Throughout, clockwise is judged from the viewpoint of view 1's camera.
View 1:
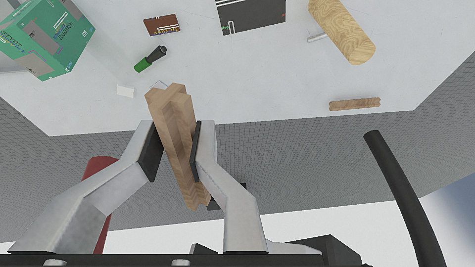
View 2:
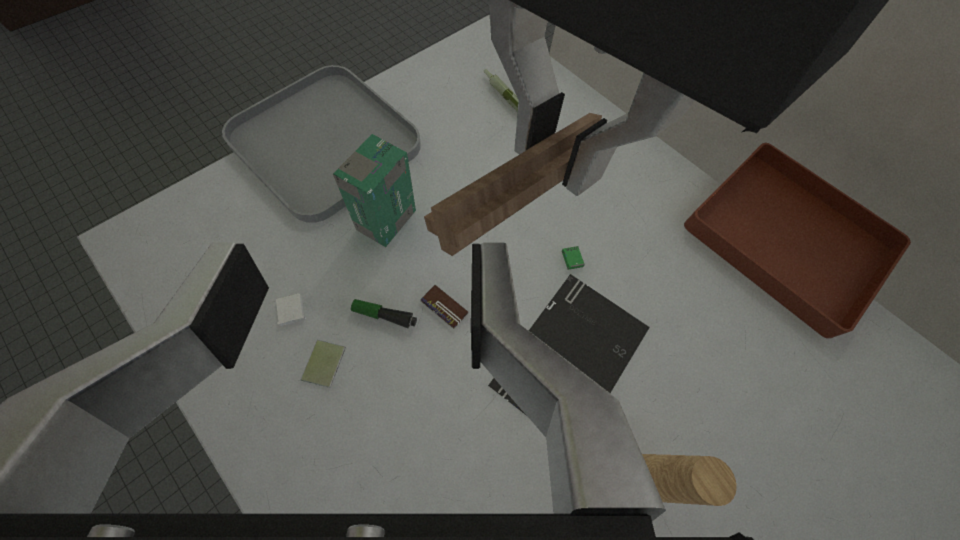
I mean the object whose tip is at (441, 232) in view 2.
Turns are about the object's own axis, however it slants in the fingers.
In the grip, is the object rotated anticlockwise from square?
no
